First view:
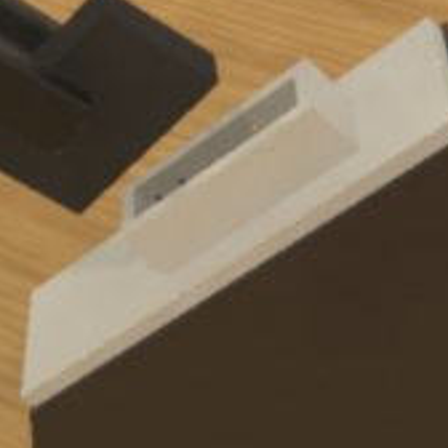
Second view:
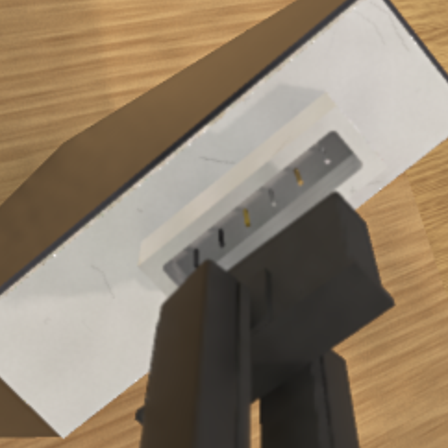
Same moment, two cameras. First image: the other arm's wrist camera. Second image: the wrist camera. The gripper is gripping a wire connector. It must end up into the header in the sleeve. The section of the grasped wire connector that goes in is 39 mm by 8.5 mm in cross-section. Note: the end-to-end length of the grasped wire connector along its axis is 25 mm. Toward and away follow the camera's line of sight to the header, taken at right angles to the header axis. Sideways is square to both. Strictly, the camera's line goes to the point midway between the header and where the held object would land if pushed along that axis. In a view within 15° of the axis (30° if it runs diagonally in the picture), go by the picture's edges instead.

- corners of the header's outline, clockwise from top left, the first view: x=133, y=190, x=294, y=75, x=297, y=105, x=132, y=220
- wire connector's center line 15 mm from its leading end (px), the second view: x=259, y=325
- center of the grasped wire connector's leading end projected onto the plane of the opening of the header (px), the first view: x=192, y=176
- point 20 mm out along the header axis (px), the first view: x=135, y=85
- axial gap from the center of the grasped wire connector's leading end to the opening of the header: 12.3 mm
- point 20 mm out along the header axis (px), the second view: x=269, y=258
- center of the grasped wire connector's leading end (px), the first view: x=145, y=137
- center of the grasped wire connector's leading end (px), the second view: x=258, y=275
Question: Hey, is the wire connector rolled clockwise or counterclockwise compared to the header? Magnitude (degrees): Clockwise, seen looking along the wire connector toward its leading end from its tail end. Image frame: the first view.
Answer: 1° counterclockwise
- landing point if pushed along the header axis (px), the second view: x=254, y=249
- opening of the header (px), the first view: x=211, y=149
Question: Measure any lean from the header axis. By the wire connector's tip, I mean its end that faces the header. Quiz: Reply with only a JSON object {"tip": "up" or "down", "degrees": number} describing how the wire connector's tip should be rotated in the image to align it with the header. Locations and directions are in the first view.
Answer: {"tip": "down", "degrees": 9}
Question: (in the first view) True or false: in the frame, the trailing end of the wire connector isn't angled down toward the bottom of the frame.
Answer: False
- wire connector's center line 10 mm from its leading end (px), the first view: x=101, y=112
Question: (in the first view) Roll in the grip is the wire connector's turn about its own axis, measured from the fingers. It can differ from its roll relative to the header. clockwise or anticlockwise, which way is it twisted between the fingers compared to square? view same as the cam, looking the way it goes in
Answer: clockwise
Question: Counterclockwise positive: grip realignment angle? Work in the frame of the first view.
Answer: +9°
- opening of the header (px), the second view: x=261, y=217
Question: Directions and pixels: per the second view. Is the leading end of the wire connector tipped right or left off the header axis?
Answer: right
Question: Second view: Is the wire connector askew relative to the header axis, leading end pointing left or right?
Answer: right
